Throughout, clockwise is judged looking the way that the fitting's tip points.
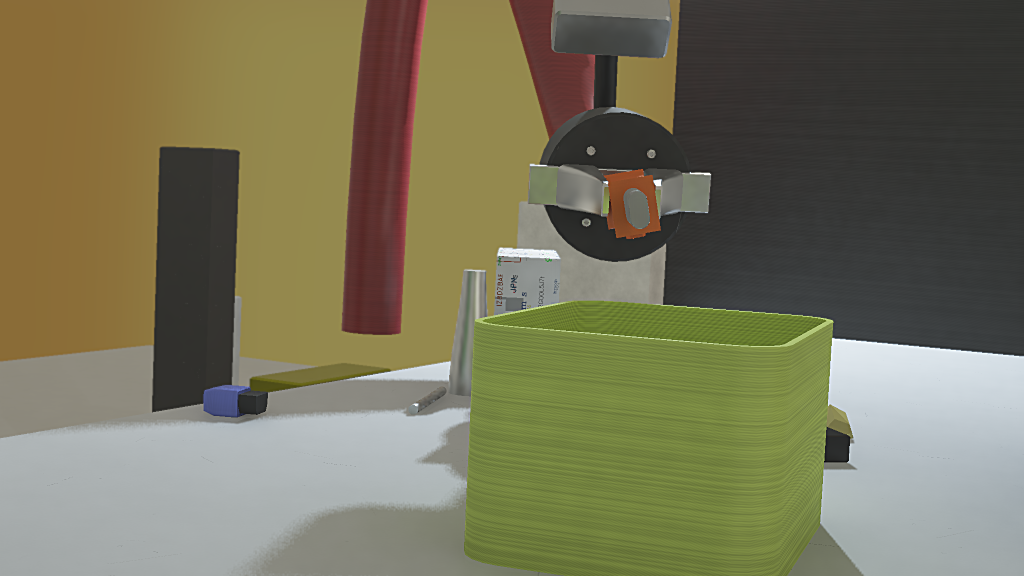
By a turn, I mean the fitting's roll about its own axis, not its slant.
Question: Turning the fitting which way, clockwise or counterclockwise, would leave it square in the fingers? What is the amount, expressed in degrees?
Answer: Counterclockwise, 13 degrees

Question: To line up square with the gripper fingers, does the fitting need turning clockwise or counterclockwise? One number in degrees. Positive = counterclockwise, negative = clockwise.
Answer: 13
